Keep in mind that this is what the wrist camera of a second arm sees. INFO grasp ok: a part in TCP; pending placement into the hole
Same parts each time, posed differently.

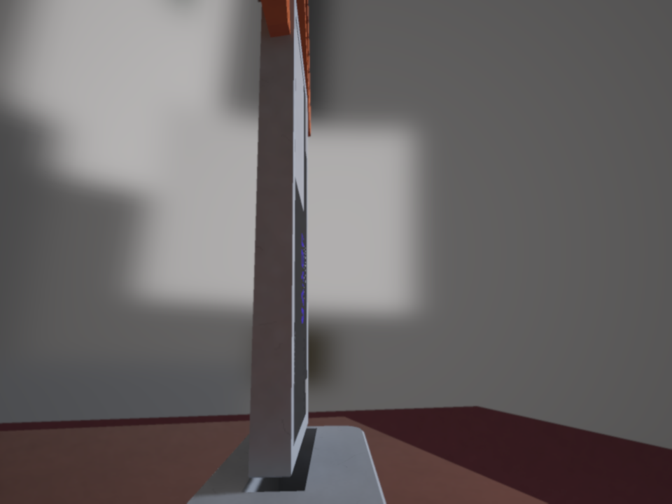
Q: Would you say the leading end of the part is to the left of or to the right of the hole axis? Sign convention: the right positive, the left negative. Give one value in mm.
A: -1.0
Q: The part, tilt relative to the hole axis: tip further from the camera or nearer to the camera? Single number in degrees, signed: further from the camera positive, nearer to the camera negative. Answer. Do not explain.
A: 0
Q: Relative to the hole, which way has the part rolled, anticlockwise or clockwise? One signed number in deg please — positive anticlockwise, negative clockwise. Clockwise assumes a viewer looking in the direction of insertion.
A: 0
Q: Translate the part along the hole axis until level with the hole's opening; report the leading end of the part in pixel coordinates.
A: (285, 452)

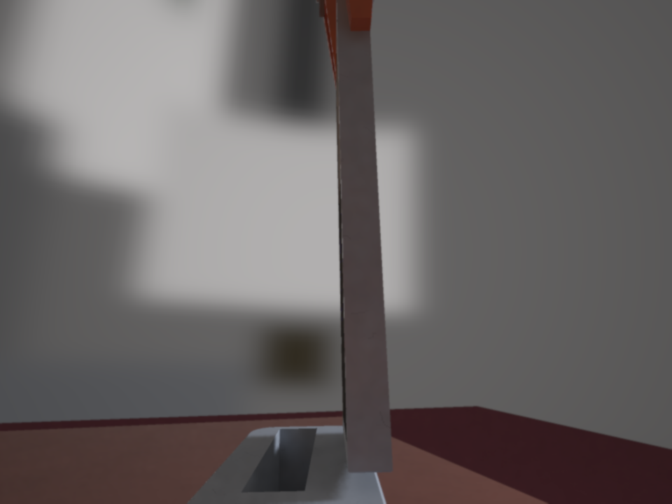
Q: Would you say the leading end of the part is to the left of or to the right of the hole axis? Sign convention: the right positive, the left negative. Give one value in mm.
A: +19.9
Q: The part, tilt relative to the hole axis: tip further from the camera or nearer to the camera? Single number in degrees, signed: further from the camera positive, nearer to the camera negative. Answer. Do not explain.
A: -3
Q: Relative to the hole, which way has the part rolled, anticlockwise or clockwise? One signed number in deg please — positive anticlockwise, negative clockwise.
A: 0
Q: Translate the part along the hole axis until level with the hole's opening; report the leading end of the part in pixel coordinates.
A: (362, 456)
